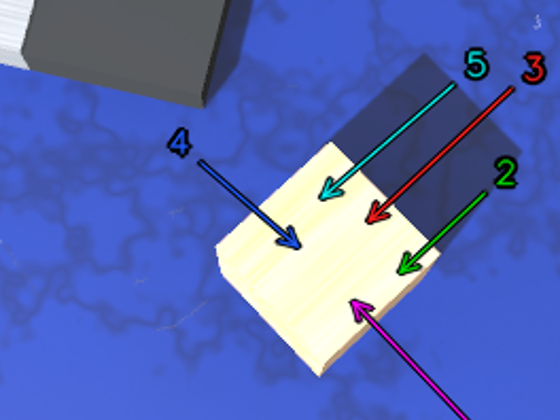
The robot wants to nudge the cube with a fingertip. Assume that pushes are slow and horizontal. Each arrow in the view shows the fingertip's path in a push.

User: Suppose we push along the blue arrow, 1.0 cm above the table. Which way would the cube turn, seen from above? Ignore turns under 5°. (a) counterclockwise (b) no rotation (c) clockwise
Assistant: b
